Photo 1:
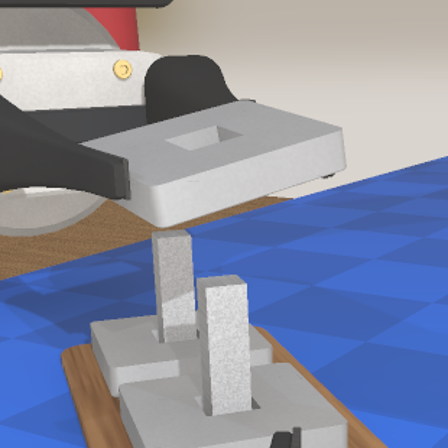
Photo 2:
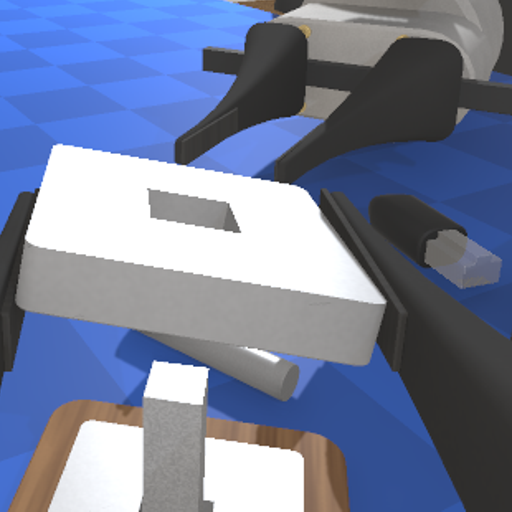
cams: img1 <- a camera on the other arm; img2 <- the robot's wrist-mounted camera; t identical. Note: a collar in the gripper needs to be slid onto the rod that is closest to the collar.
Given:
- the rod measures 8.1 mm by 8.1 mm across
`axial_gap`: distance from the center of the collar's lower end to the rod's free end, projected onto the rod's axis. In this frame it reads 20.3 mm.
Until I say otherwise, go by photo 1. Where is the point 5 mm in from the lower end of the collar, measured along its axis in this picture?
(206, 150)

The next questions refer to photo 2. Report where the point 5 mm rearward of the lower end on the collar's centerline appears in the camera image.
(188, 228)

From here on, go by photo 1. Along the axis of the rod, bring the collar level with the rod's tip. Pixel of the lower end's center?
(216, 278)

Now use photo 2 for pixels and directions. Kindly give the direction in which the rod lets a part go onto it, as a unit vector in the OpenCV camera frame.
[0.00, 0.95, 0.31]

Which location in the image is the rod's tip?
(176, 382)

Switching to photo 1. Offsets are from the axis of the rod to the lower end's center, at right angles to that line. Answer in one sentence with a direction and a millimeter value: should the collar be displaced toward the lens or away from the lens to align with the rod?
It should be displaced 2.3 mm toward the lens.

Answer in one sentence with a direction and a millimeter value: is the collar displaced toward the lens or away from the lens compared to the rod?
It is displaced 2.3 mm away from the lens.

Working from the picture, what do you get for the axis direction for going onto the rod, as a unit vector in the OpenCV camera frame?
[0.01, 0.95, 0.31]

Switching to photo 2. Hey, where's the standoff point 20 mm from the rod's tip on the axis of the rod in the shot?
(179, 255)

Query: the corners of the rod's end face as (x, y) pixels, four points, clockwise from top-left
(153, 360), (208, 368), (201, 405), (143, 396)

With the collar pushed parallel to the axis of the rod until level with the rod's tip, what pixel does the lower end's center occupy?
(177, 393)

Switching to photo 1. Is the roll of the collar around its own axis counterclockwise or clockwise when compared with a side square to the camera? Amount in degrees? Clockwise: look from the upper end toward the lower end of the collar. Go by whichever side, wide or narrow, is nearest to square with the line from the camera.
24 degrees counterclockwise

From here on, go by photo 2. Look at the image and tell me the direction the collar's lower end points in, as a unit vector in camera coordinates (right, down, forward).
[-0.18, 0.96, 0.23]

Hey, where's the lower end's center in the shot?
(180, 263)

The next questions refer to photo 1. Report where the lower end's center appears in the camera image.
(210, 175)

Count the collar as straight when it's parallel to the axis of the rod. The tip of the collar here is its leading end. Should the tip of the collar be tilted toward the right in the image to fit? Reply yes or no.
no

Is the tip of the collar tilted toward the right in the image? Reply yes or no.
yes

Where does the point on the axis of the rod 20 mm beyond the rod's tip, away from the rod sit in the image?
(216, 178)

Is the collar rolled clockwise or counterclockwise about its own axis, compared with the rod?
counterclockwise

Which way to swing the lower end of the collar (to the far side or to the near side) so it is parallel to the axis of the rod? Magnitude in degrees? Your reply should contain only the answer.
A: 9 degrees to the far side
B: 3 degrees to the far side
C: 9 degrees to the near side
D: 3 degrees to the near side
C

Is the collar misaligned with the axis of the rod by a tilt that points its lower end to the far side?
yes

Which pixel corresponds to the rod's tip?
(221, 280)

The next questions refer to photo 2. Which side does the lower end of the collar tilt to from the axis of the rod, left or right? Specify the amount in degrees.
10 degrees left

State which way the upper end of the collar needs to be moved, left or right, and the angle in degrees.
Left, 10 degrees
